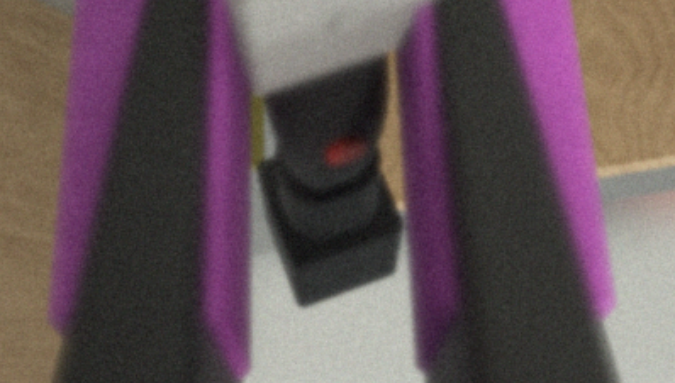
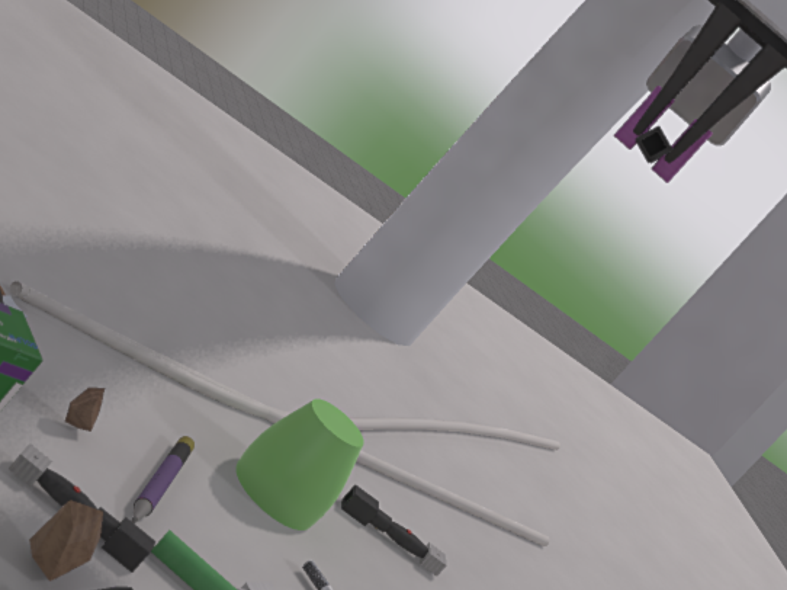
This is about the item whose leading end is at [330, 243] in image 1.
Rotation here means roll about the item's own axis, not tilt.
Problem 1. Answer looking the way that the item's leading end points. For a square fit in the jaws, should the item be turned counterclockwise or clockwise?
clockwise
